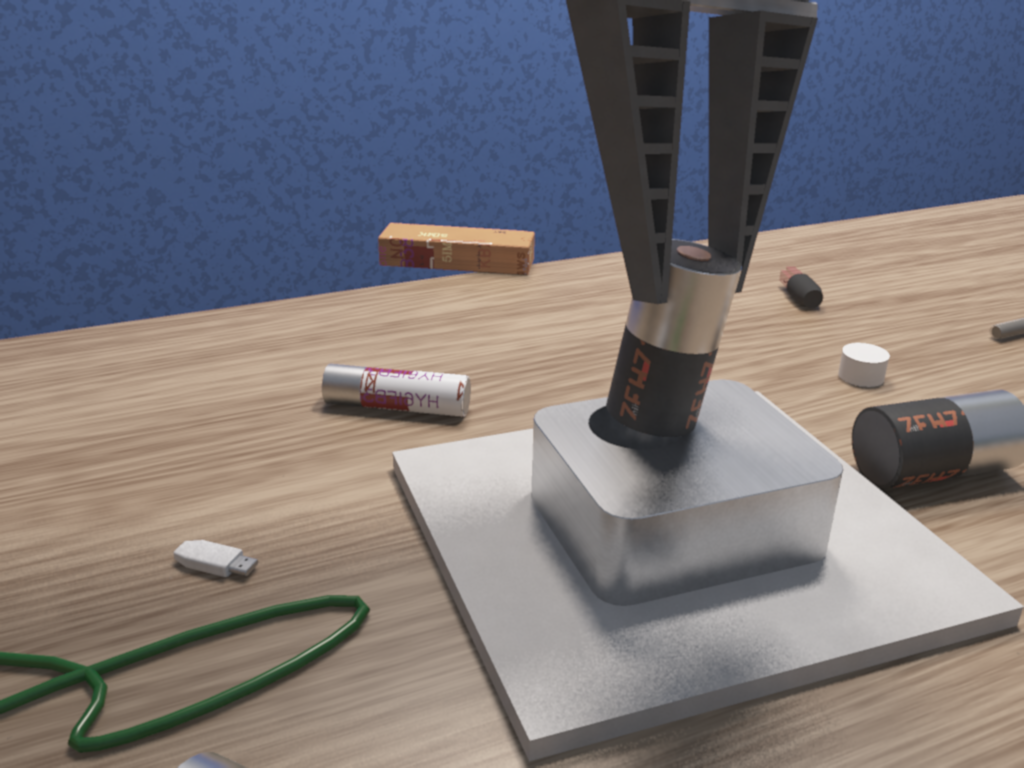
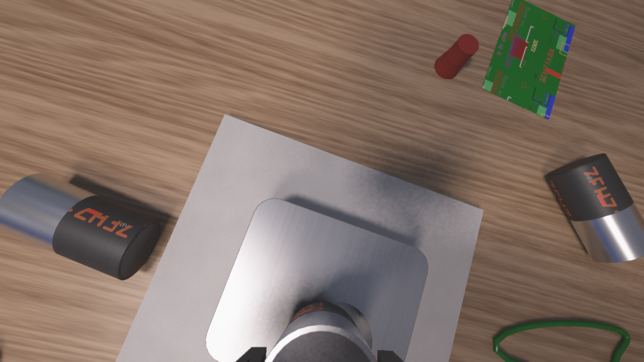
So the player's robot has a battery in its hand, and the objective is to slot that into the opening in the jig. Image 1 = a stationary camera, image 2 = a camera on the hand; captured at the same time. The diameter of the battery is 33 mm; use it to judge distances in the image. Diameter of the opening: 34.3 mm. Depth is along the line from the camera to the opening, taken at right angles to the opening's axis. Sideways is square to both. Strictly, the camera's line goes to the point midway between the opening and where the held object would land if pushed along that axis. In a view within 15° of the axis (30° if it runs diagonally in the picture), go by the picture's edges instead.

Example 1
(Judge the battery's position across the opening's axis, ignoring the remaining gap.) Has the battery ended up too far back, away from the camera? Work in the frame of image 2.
No
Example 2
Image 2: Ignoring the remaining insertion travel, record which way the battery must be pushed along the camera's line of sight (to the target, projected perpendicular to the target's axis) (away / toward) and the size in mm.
Away, 3.6 mm
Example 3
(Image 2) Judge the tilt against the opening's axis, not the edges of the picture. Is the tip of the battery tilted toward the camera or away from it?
away
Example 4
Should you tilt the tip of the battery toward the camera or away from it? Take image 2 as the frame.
toward
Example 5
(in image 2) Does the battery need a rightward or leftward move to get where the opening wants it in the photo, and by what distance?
Rightward, 5.4 mm
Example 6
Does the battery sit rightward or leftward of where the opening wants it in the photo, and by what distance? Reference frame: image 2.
Leftward, 5.4 mm
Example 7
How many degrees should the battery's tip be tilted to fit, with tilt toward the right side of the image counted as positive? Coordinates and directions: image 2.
-4°
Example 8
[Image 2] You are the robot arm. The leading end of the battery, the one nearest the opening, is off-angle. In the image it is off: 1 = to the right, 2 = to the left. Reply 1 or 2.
1
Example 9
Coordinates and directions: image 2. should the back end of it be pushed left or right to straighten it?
right
